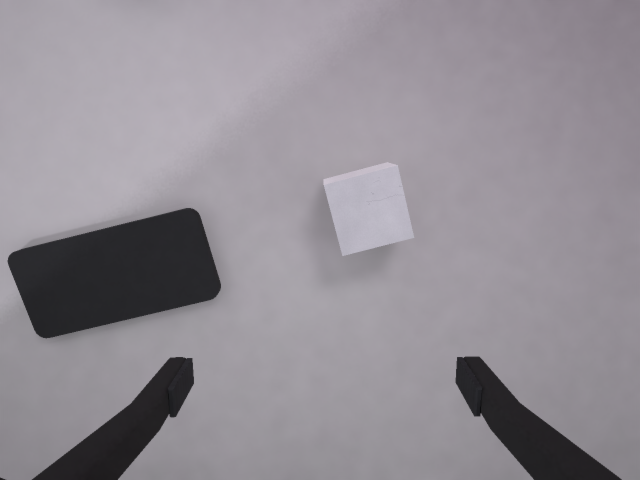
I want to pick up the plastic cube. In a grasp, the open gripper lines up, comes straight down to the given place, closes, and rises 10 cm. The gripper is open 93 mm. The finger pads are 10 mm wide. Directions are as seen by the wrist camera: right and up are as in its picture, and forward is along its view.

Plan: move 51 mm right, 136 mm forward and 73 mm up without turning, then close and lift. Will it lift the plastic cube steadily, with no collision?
No.

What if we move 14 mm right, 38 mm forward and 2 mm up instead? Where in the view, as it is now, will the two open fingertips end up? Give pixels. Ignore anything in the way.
[248, 340] and [460, 340]

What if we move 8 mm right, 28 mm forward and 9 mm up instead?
[232, 328] and [456, 327]

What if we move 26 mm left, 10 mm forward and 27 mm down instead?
[132, 434] and [378, 434]
